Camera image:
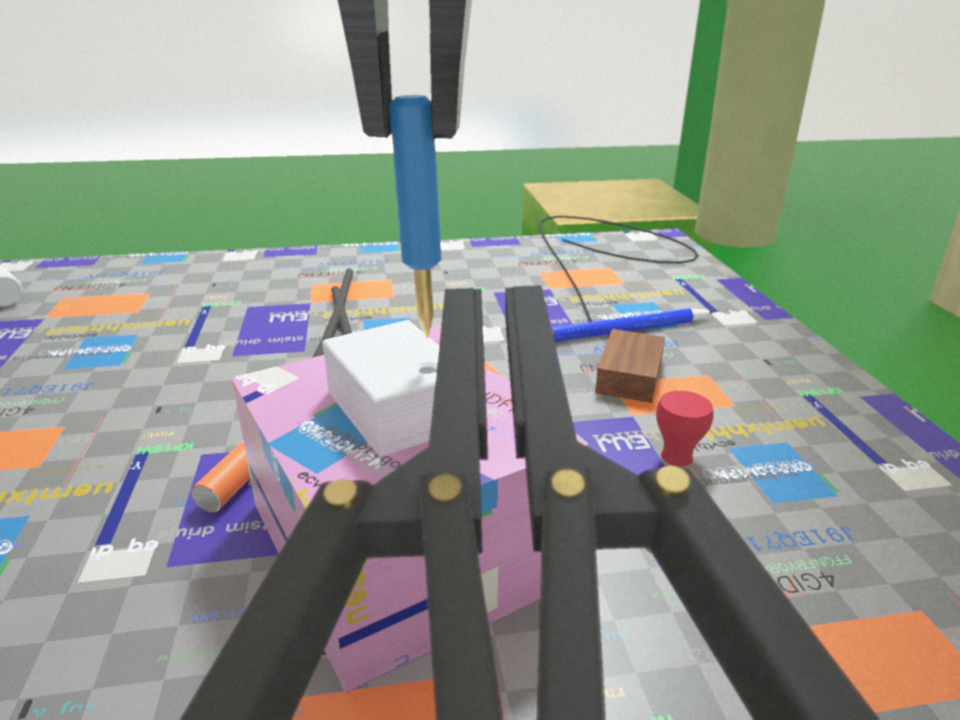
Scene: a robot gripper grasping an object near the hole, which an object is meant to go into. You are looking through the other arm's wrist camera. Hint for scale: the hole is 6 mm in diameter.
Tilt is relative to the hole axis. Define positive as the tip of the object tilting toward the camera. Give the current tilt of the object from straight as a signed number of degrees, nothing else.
2
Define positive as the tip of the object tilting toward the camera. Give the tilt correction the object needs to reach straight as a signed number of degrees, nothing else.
-2
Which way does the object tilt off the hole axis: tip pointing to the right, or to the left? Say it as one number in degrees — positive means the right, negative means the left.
+2
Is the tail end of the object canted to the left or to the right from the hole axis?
Left
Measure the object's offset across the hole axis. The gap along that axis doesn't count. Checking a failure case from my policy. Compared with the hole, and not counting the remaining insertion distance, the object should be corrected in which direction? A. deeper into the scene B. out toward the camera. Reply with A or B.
B
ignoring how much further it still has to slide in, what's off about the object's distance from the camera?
it's too far
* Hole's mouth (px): x=427, y=367
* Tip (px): x=427, y=338
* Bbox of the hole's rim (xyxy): [418, 363, 436, 372]
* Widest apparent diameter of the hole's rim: 18 px
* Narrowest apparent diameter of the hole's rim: 9 px
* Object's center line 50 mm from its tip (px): x=416, y=185
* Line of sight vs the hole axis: 61°
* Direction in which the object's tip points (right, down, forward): [0.03, 0.90, 0.44]
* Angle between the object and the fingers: 3°
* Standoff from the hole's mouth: 10 mm
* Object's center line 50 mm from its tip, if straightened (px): x=422, y=187
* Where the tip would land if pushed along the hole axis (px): x=427, y=363
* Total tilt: 3°
